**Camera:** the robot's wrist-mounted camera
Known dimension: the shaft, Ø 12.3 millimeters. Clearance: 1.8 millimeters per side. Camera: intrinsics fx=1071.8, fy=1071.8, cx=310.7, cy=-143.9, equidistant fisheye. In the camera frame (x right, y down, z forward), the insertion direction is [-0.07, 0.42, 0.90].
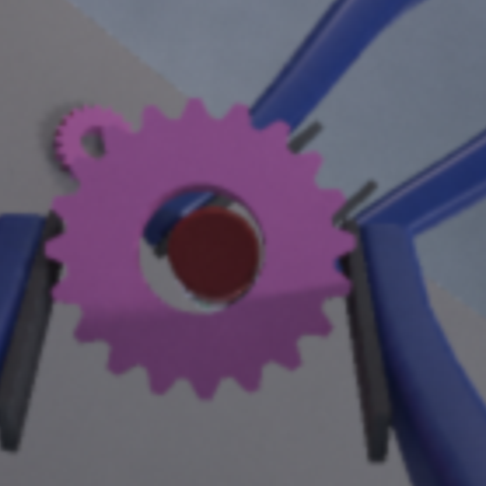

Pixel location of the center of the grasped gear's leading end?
(201, 252)
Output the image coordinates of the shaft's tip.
(213, 251)
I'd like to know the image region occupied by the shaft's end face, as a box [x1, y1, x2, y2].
[173, 212, 253, 290]
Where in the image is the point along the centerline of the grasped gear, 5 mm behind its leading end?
(200, 249)
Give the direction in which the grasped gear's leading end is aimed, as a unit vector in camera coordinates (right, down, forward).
[-0.07, 0.42, 0.90]
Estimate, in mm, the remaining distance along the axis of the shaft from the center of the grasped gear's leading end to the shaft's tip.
Unclear when looking along the axis: about 0 to 15 mm. A side view would help.
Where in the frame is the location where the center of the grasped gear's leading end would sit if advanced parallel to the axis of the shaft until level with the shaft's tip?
(202, 254)
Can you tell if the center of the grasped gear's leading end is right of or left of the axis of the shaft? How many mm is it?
left, 1.5 mm
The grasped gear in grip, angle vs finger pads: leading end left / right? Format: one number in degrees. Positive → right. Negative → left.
0
